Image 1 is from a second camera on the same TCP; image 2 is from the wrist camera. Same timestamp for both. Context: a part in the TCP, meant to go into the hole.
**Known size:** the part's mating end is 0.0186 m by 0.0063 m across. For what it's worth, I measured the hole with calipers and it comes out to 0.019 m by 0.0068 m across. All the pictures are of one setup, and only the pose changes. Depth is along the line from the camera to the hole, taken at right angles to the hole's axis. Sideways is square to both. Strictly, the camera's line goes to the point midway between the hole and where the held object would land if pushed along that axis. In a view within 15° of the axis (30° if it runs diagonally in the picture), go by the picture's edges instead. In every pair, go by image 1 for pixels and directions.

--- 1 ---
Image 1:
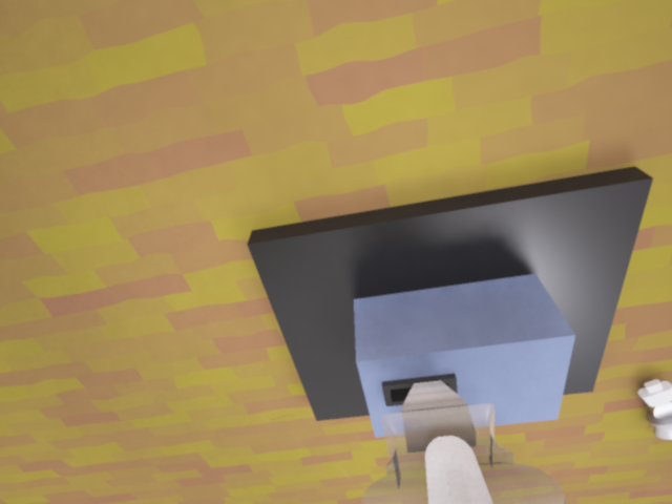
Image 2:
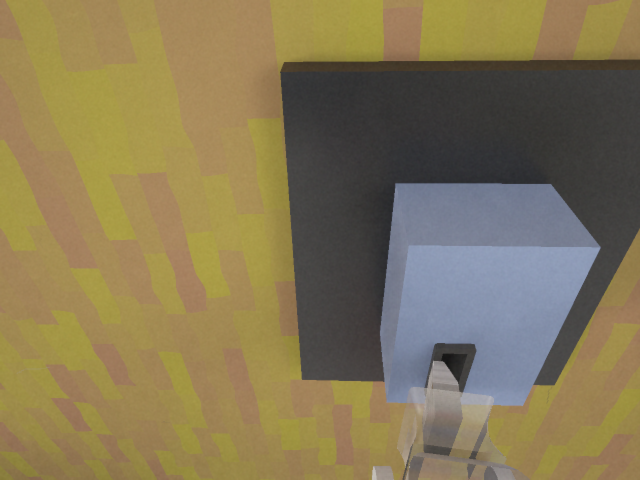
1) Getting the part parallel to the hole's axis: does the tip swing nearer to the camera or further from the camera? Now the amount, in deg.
Nearer, 6°
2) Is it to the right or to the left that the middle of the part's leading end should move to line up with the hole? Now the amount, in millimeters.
Left, 2.7 mm
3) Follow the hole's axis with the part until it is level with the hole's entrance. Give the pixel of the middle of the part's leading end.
(427, 383)
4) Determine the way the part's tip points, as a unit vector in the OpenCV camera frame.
[0.02, -0.49, 0.87]

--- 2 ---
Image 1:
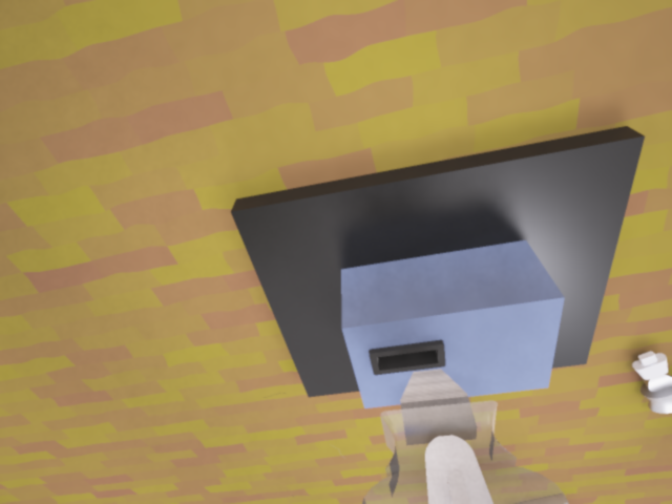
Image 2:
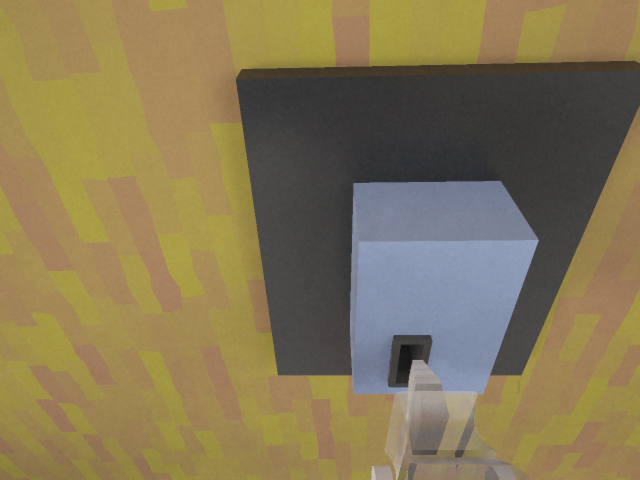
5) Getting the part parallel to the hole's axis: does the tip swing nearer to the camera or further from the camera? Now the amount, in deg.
Further, 1°
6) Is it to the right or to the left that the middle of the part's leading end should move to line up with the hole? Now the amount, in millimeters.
Left, 5.1 mm
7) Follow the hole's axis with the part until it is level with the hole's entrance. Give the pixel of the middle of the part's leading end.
(424, 359)
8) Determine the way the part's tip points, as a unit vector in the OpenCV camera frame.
[0.00, -0.61, 0.80]

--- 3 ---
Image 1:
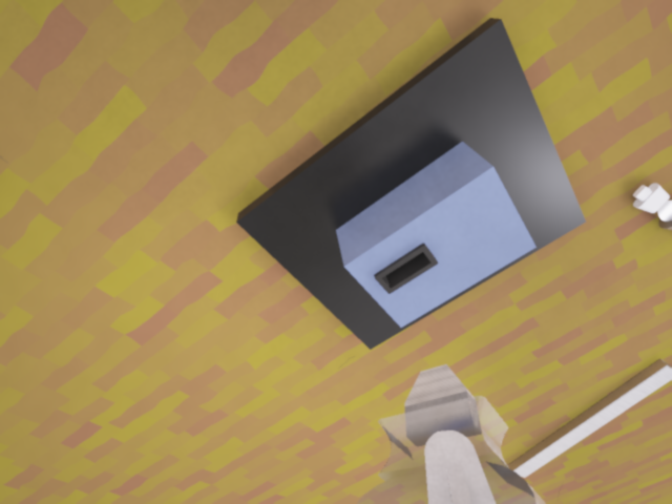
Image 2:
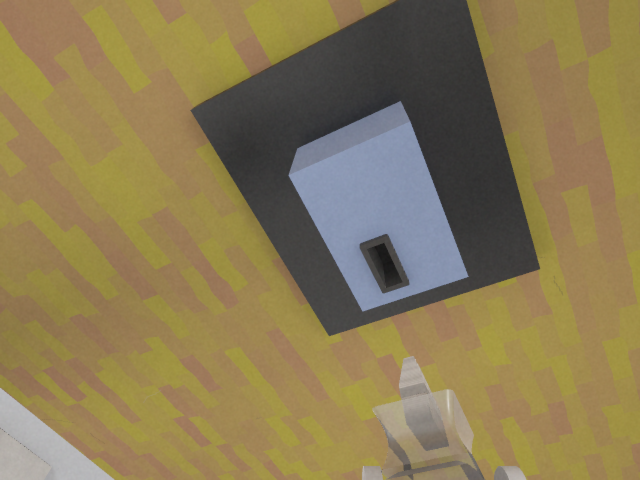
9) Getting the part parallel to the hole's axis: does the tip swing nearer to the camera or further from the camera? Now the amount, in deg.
Further, 3°
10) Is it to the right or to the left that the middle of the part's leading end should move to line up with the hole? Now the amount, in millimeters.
Right, 4.2 mm
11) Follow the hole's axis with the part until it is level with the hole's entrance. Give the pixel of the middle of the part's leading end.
(399, 281)
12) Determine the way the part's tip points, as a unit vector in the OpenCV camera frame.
[0.08, -0.65, 0.76]

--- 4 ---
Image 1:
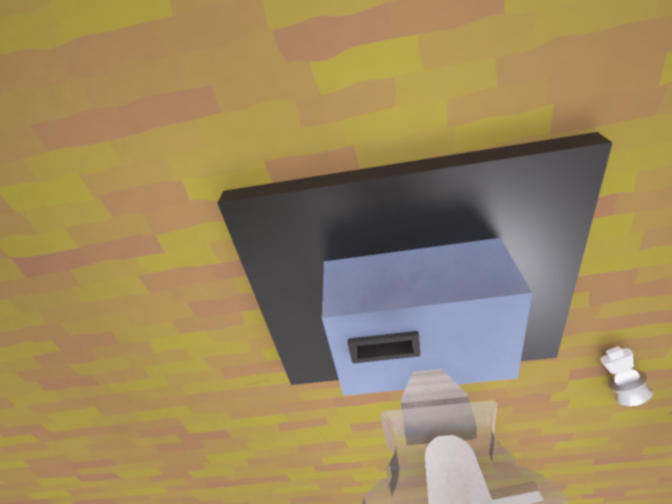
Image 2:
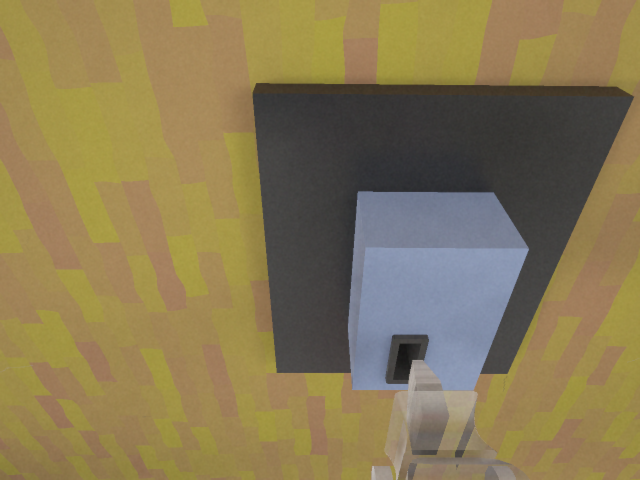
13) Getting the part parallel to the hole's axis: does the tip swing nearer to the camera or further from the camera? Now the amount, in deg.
0°
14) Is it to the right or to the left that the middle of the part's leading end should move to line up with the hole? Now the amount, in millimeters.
Left, 12.1 mm
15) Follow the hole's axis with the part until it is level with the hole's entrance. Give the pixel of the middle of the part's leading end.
(421, 344)
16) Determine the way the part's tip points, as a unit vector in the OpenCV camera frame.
[0.00, -0.61, 0.80]

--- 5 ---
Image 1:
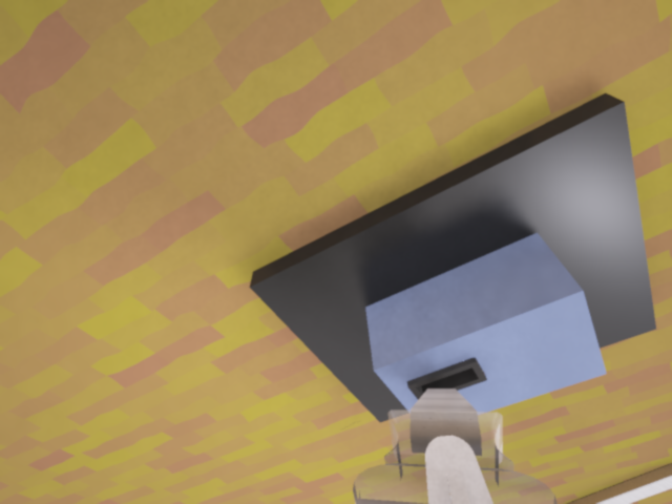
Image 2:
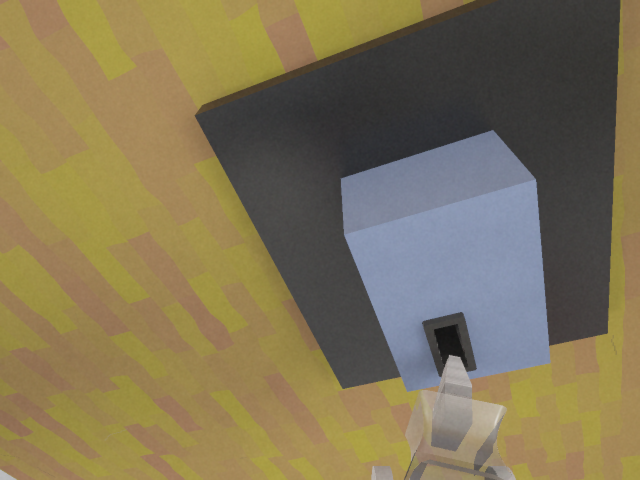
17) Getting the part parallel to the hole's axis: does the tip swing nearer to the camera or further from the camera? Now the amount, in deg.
Nearer, 14°
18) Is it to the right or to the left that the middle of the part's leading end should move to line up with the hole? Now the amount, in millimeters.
Right, 2.5 mm
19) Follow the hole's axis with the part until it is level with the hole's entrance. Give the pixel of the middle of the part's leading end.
(439, 384)
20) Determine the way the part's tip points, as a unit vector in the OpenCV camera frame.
[0.18, -0.43, 0.89]
